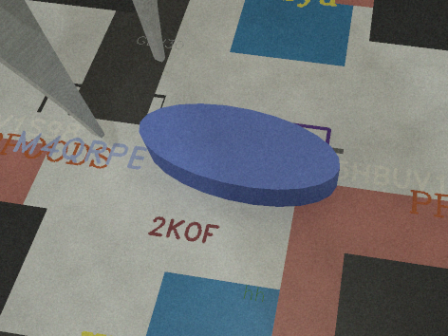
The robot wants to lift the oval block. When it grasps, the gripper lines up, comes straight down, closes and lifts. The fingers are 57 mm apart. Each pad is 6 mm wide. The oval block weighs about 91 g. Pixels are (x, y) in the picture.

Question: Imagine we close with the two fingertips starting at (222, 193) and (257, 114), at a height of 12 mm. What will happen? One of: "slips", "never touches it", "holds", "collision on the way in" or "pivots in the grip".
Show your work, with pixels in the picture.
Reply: Way in: clear.
The fingers overlap it by 9 mm from their tips.
Width at the pads: 49 mm
Once gripped, the pads press on it head-on.
Weight: about 91 g
Center of mass: (239, 154), 1 mm horizontally from the middle of where it's gripped
The pads can hold that.
Answer: holds
